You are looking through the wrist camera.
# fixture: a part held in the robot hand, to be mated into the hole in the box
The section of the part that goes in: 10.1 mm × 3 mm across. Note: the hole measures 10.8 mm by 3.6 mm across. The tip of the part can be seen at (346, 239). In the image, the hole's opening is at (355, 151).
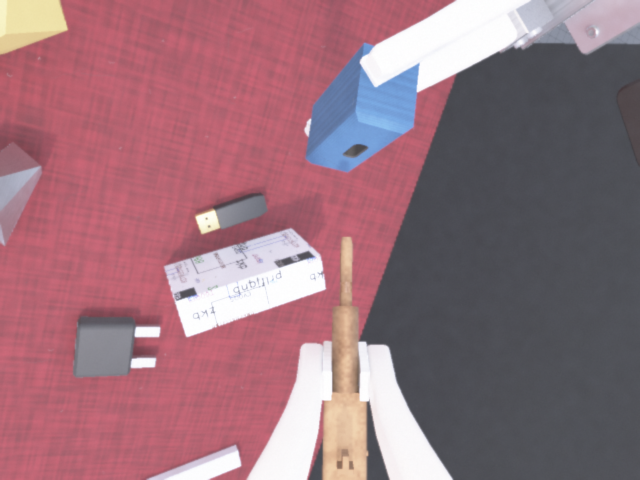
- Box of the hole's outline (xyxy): [344, 144, 366, 157]
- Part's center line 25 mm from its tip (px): (345, 336)
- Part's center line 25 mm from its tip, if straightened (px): (334, 335)
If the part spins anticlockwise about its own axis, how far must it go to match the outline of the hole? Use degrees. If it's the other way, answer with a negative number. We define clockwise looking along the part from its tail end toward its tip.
-20
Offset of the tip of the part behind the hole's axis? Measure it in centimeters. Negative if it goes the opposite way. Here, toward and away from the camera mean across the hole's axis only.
-0.4
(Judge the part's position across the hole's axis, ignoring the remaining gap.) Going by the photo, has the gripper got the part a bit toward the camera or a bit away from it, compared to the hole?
A bit toward the camera, 4 mm.
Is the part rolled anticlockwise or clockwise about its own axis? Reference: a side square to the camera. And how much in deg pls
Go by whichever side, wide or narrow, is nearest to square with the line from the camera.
2 degrees clockwise
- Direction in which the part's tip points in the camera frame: [0.02, -0.99, 0.17]
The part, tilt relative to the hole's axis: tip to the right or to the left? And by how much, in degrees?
6 degrees left
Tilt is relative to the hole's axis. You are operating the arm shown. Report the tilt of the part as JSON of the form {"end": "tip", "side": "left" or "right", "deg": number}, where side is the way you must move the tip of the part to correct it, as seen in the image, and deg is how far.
{"end": "tip", "side": "right", "deg": 6}
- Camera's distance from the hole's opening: 14.4 cm
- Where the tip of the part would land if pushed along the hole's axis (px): (357, 146)
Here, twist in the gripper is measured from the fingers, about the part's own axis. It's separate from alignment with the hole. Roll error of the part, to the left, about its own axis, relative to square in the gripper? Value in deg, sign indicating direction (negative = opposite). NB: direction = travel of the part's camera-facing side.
0
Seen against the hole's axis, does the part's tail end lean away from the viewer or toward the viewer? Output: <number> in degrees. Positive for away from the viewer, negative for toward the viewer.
1
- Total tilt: 7 degrees
